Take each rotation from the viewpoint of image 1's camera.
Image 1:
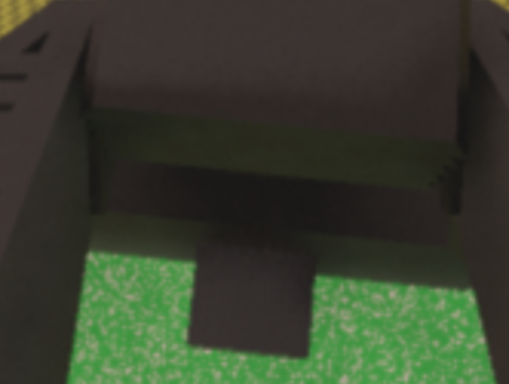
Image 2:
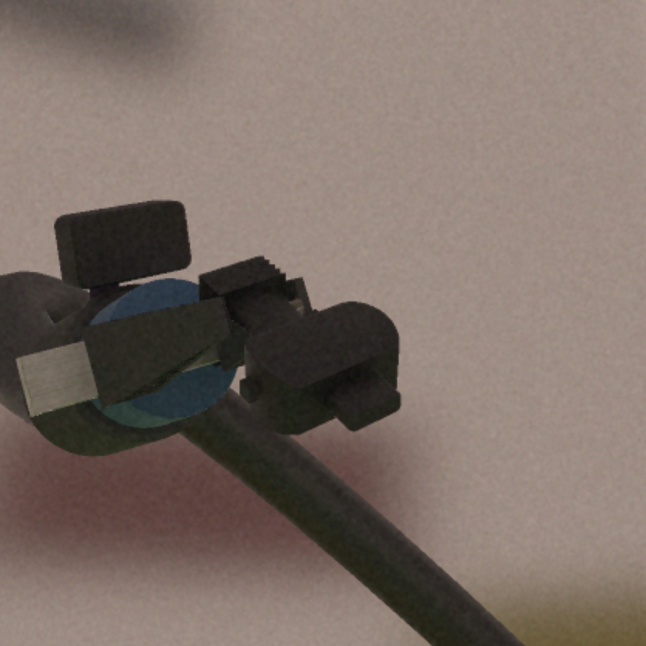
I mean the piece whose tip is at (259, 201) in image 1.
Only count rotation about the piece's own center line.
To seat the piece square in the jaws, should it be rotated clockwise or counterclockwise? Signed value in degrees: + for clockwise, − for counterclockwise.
-5.8
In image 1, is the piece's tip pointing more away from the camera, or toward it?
away
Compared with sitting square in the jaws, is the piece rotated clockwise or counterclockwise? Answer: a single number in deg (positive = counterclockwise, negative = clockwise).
-5.8
